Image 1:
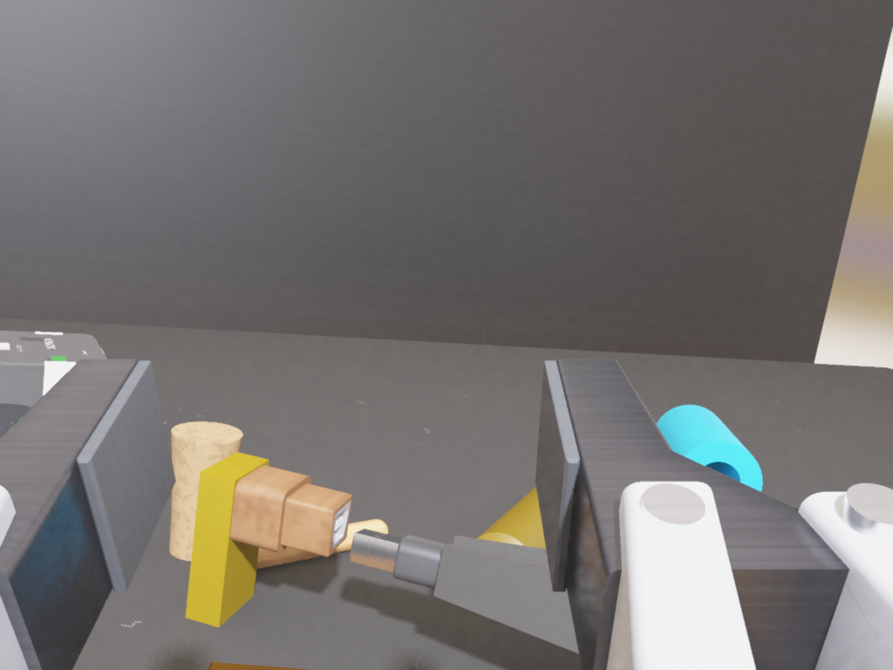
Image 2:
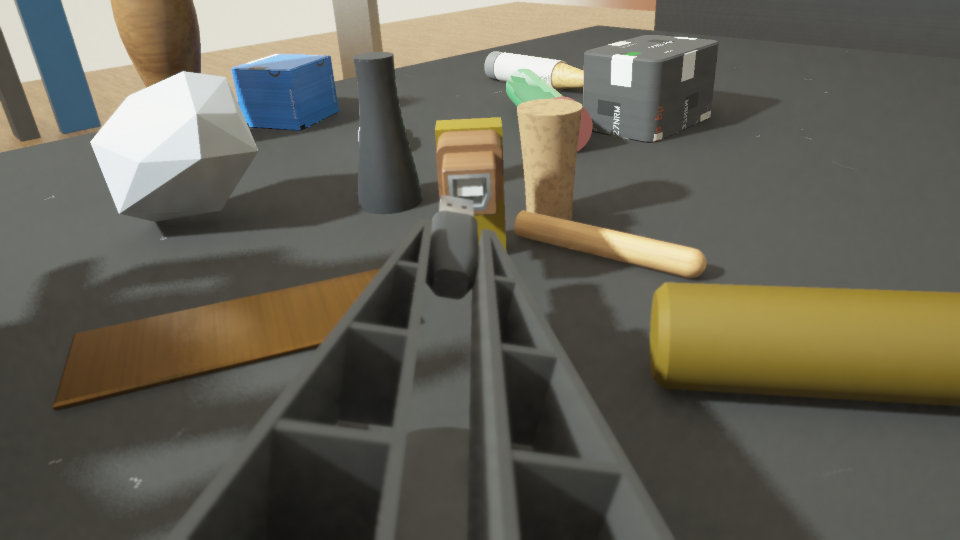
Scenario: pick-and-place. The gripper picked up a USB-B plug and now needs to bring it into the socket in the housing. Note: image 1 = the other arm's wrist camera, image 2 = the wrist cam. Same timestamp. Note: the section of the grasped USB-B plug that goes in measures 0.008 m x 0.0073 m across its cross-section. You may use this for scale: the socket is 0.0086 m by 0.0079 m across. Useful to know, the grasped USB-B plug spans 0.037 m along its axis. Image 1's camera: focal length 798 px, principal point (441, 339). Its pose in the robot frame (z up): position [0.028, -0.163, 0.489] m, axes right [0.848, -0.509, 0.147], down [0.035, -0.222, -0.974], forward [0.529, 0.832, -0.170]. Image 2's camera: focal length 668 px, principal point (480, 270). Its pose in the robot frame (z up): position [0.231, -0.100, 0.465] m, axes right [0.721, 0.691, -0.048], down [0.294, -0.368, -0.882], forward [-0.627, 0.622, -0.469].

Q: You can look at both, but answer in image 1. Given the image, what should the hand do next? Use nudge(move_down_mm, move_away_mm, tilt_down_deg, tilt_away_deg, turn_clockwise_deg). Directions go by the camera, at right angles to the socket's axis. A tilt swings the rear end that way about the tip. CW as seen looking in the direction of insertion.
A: nudge(-3.7, 2.6, 0, 0, -13)
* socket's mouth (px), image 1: (340, 525)
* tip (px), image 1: (355, 544)
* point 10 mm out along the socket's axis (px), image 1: (376, 534)
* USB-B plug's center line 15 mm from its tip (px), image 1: (412, 559)
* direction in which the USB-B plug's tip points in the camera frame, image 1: [-0.96, -0.18, 0.22]
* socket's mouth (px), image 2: (470, 192)
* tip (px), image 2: (454, 210)
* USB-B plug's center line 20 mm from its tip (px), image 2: (452, 246)
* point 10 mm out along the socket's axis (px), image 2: (469, 208)
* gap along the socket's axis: 6 mm
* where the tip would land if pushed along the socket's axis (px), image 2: (455, 201)
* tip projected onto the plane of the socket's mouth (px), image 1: (333, 538)

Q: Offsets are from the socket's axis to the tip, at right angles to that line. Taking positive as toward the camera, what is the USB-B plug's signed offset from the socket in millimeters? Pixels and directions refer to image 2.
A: -3 mm

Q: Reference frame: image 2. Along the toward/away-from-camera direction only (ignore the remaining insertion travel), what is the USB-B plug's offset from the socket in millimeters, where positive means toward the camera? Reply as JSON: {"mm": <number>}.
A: {"mm": -3}

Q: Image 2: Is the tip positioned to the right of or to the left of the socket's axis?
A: left

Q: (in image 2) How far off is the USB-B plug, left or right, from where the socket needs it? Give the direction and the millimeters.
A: 4 mm left
